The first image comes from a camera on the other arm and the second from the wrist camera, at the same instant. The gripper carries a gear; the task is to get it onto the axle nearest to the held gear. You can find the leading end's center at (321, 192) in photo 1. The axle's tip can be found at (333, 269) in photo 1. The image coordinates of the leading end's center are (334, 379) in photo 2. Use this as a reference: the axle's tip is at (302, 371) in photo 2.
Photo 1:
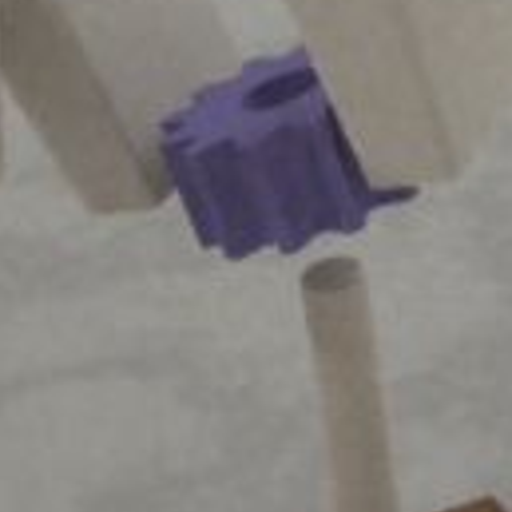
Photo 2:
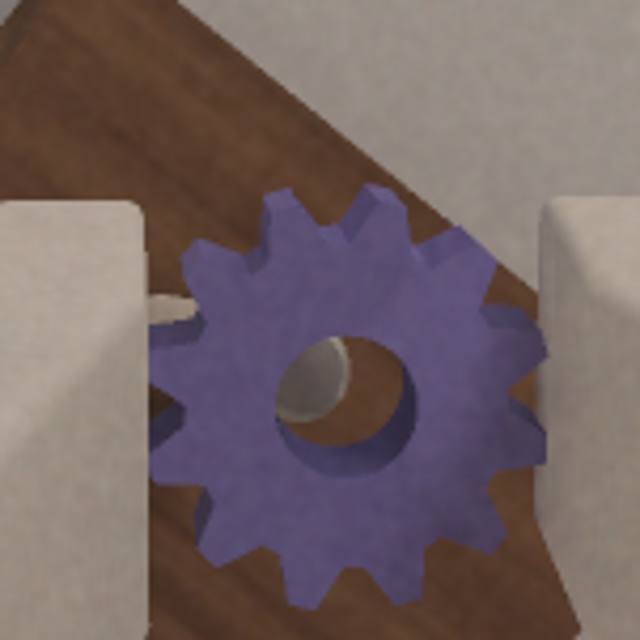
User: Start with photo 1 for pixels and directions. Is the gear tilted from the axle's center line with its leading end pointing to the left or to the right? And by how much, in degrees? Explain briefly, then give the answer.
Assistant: Leading end at (321, 192)
10 mm back along its center line: (275, 74)
If it were straight, that would be at (303, 69)
The difference has a component of 28.9 px to the left
At about 13.57 px/mm, that's 28.9 / 13.57 = 2.1 mm
Its tail end leans asin(2.1 / 10) = 12° that way, so its leading end points to the right
Answer: right, 12°
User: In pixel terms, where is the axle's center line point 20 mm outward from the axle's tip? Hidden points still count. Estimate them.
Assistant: (297, 23)
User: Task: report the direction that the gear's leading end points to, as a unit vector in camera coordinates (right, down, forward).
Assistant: [0.34, 0.90, 0.29]
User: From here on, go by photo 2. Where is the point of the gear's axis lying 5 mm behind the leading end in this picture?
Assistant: (341, 394)
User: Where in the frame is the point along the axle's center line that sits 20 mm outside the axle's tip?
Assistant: (413, 397)
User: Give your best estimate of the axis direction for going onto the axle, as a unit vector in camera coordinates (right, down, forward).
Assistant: [-0.18, -0.03, 0.98]
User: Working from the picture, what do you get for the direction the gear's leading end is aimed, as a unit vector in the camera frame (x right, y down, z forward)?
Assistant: [0.02, -0.11, 0.99]
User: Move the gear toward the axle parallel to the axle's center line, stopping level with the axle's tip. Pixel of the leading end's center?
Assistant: (302, 371)
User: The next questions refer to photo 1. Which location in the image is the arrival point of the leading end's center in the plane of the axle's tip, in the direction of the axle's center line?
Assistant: (332, 269)
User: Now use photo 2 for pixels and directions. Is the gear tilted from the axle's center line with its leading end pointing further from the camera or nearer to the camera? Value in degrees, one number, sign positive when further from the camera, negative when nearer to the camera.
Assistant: +10
